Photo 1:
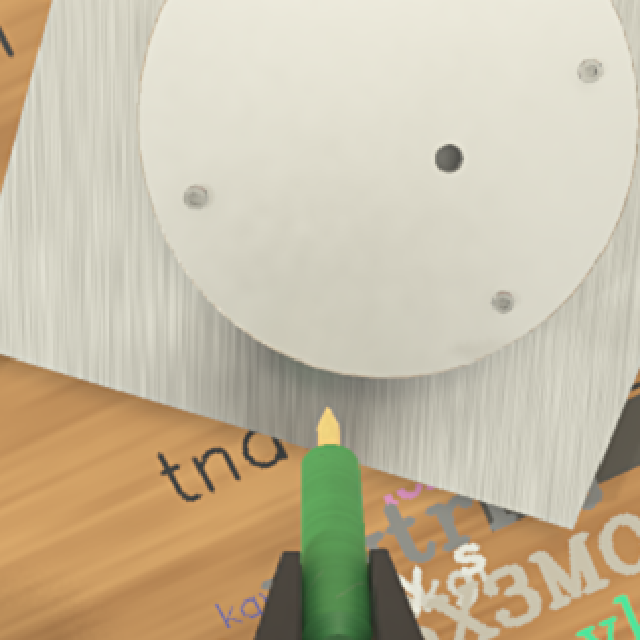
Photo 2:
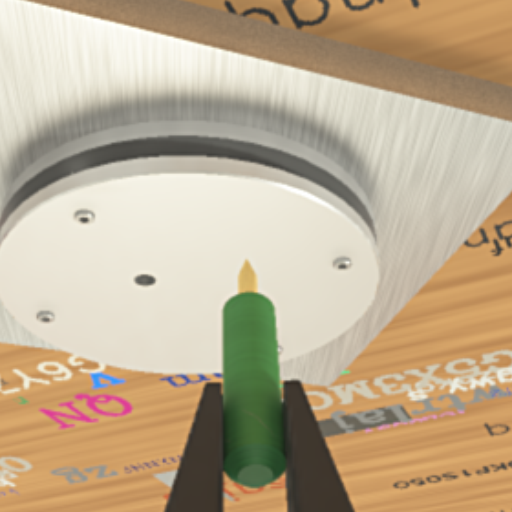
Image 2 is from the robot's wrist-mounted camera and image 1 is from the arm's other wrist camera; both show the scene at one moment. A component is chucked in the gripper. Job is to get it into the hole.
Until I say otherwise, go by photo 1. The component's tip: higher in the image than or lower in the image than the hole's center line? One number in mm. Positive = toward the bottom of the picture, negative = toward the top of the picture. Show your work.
Tip at (327, 408), hole at (449, 158)
Gap along the axis ≈ 19.8 mm
Pushed straight in, it lands at (324, 378)
Its miss has a component of 217.7 px toward the bottom of the picture
Scale that way ≈ 5.72 px/mm
Offset = 217.7 / 5.72 = 38.1 mm
Final answer: 38.1
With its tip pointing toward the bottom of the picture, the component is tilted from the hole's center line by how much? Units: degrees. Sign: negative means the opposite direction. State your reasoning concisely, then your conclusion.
Tip at (327, 408)
30 mm back along its center line: (333, 536)
If it were straight, that would be at (334, 469)
The difference has a component of 71.5 px toward the bottom of the picture
At about 6.83 px/mm, that's 71.5 / 6.83 = 10.5 mm
Its tail end leans asin(10.5 / 30) = 20° that way, so its tip points toward the top of the picture
Final answer: -20
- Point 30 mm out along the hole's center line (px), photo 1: (476, 171)
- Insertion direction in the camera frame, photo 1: [-0.09, -0.27, 0.96]
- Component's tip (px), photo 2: (246, 260)
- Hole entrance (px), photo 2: (145, 280)
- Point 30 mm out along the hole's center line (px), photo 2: (139, 406)
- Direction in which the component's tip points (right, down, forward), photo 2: [-0.07, -0.59, 0.81]
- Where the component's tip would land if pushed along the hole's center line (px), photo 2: (244, 172)
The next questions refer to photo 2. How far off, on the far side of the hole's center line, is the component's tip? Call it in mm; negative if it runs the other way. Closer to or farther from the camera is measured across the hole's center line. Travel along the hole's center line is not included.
-39.1
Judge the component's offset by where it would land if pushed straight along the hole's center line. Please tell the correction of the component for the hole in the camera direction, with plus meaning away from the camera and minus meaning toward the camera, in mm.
+39.1 mm
